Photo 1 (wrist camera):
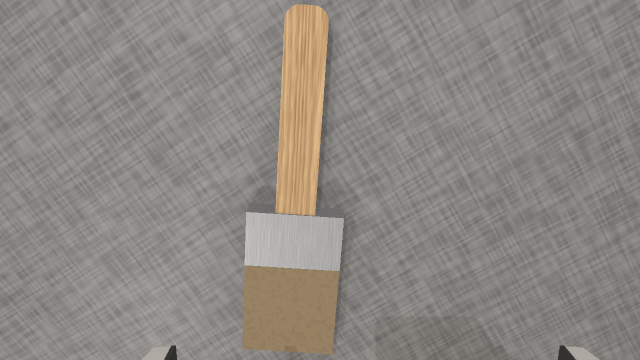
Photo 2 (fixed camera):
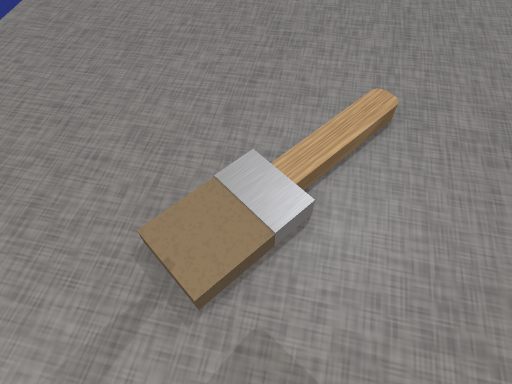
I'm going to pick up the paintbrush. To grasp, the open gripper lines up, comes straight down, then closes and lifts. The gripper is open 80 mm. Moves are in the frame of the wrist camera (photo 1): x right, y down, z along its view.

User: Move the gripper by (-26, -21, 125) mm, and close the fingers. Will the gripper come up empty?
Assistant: No.

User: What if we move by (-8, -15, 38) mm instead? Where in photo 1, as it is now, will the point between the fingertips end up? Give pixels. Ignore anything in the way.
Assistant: (327, 256)

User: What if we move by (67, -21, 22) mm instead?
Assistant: (622, 239)

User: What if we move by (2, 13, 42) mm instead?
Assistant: (360, 345)

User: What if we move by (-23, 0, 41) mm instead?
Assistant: (276, 304)

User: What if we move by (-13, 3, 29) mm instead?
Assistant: (307, 324)
